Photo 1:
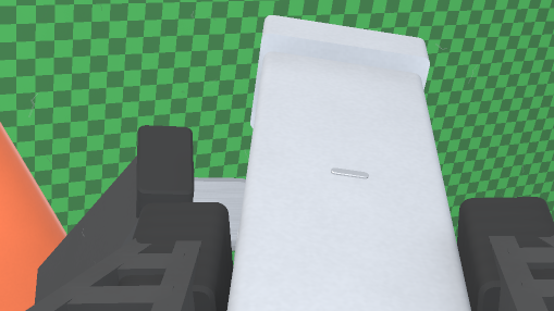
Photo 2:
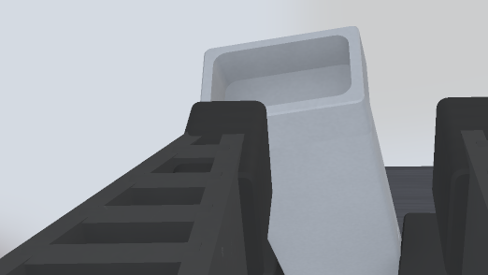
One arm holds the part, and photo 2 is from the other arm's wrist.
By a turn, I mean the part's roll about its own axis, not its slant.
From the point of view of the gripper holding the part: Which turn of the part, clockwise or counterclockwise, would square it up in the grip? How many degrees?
10 degrees counterclockwise
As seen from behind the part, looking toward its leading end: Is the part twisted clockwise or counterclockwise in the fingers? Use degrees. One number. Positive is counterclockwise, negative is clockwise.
-10
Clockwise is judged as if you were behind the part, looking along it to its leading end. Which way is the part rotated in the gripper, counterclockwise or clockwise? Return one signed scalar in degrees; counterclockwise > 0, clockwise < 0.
-10
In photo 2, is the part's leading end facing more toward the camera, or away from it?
toward
